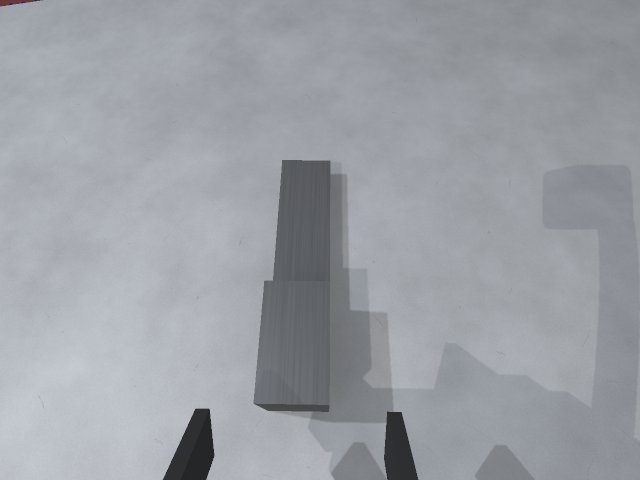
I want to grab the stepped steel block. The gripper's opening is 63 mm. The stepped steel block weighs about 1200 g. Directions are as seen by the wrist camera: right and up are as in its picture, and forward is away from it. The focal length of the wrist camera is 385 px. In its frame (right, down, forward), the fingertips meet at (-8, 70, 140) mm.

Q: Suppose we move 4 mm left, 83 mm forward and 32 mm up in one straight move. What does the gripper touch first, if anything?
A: Nothing
